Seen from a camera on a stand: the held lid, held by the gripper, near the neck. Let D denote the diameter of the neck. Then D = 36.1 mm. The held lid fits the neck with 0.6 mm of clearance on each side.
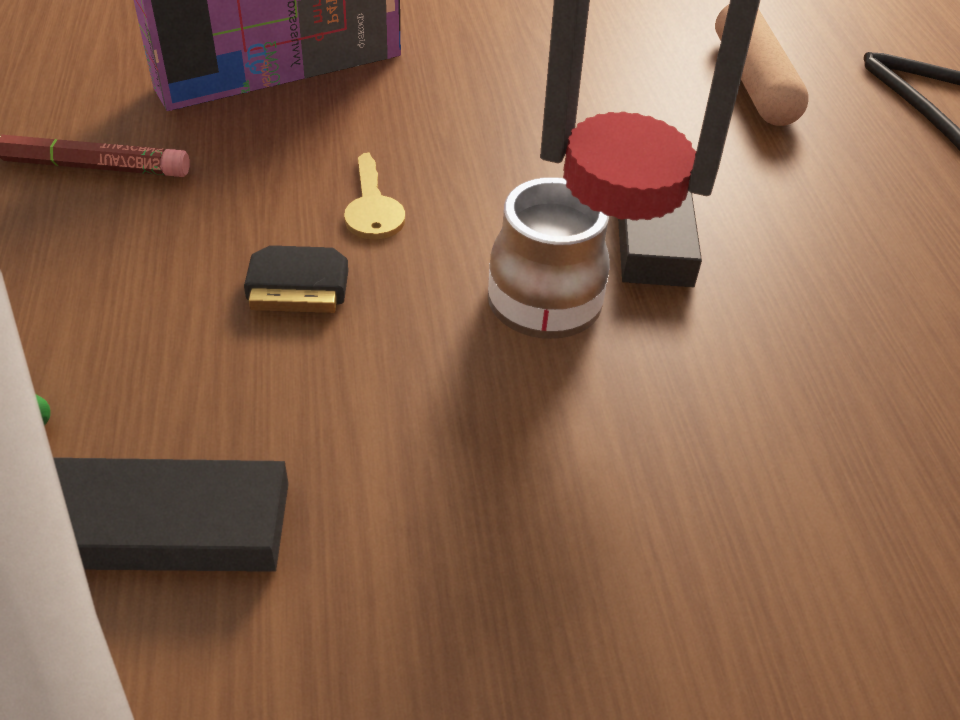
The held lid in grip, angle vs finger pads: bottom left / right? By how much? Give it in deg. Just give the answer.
left, 3 deg
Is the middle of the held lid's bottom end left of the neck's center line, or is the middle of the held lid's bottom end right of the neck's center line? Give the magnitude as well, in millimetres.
right, 21.1 mm
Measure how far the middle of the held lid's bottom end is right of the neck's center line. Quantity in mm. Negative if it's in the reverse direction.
21.1
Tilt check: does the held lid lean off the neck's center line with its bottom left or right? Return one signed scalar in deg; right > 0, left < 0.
-2
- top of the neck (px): (556, 208)
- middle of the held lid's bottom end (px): (625, 179)
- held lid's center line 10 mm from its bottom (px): (631, 154)
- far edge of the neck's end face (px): (562, 178)
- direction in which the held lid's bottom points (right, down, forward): [-0.08, 0.67, 0.74]
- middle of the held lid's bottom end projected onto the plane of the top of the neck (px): (618, 218)
